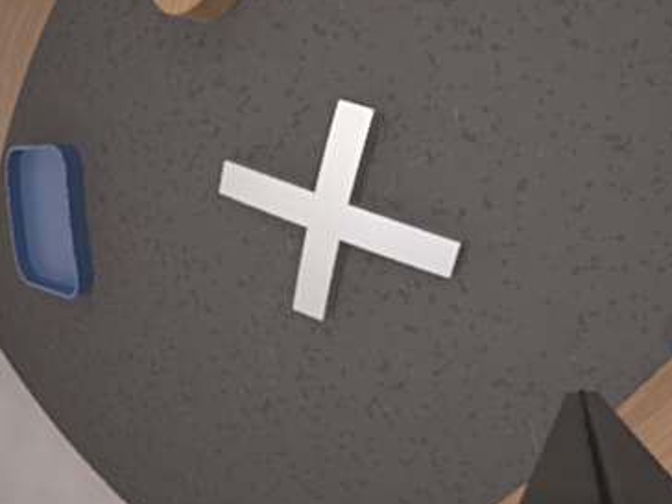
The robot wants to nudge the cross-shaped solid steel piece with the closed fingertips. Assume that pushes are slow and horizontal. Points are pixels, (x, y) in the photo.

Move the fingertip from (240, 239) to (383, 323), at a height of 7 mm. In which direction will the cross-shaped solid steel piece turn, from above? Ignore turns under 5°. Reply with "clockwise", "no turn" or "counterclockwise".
counterclockwise
